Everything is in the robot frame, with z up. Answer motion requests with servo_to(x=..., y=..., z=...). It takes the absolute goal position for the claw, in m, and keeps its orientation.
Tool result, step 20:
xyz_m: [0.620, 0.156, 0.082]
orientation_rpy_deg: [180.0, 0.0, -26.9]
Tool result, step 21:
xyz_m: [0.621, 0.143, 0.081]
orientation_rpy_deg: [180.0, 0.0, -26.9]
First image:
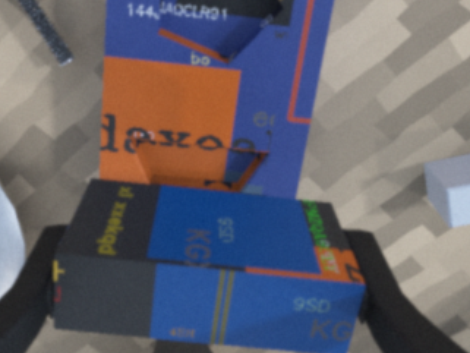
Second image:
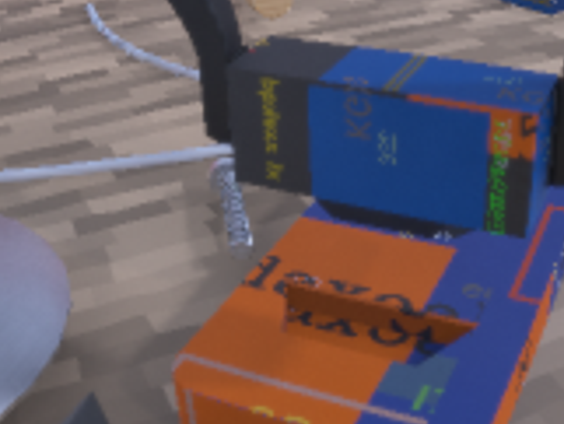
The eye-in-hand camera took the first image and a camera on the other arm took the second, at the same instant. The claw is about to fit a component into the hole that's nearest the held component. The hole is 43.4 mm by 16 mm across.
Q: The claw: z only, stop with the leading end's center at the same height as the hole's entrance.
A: servo_to(x=0.621, y=0.143, z=0.057)
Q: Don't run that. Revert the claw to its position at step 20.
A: servo_to(x=0.620, y=0.156, z=0.082)
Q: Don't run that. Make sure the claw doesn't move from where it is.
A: servo_to(x=0.621, y=0.143, z=0.081)
